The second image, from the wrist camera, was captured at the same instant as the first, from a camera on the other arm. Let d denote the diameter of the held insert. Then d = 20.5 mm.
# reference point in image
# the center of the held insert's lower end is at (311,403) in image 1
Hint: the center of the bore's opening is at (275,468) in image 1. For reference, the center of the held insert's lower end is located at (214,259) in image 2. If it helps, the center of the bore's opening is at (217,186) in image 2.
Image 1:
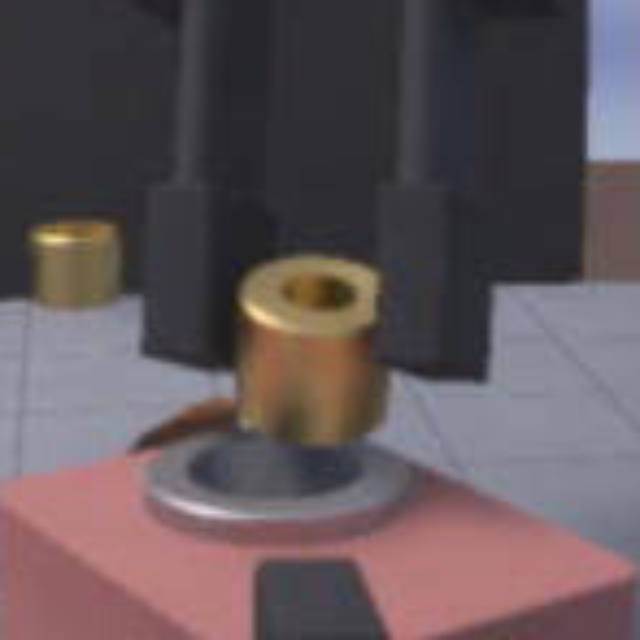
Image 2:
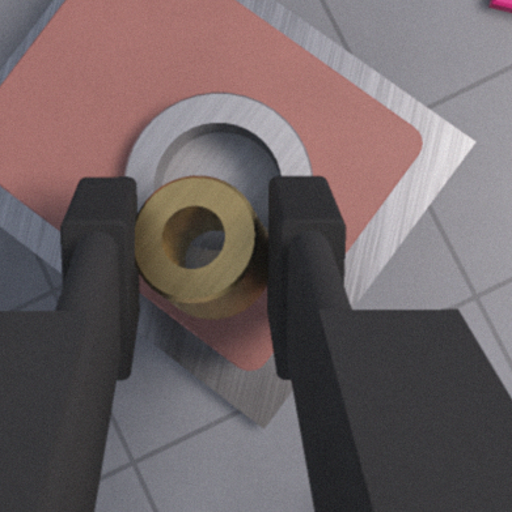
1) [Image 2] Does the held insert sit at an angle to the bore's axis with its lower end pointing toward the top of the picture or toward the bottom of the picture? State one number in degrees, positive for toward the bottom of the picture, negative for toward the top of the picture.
12
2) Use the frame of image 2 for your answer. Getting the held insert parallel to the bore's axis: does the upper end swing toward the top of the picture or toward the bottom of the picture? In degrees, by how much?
down, 12°
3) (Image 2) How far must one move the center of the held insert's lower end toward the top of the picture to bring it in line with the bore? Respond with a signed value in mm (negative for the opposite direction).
13.0
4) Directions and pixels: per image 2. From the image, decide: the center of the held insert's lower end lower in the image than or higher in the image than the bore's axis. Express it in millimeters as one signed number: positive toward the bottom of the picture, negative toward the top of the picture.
13.0
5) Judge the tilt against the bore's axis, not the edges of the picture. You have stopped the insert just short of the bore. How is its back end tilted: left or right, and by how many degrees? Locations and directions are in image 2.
Left, 8°
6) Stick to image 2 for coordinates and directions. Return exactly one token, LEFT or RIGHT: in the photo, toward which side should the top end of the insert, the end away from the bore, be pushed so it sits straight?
RIGHT
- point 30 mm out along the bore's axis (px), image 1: (273,238)
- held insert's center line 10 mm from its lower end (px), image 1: (316,338)
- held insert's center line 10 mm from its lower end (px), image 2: (202,246)
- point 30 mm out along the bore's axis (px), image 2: (207,171)
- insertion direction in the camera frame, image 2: [0.07, 0.10, 0.99]
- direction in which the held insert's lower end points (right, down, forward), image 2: [0.21, 0.30, 0.93]
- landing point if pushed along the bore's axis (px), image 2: (215,259)
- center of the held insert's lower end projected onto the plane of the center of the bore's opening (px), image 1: (311,437)
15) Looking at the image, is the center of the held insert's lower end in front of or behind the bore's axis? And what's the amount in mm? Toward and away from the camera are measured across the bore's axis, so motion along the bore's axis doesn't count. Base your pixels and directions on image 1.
behind, 12.1 mm
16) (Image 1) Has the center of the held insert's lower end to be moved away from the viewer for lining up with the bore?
no
